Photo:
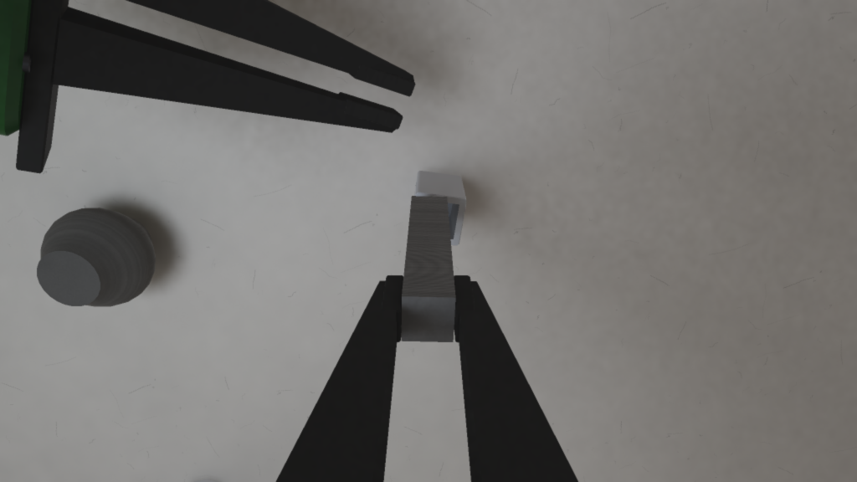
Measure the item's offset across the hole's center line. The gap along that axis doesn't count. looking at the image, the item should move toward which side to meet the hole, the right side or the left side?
the right side
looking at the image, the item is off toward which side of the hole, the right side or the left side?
the left side
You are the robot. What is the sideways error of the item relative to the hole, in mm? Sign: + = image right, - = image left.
-4 mm
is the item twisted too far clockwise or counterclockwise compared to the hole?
counterclockwise
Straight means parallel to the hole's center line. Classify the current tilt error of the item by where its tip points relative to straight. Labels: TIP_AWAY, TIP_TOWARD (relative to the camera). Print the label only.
TIP_TOWARD
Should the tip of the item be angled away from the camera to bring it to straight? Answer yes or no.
yes
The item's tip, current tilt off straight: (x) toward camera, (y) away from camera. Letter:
x
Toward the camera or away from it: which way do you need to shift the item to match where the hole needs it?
Away
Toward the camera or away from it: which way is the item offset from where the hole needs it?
Toward
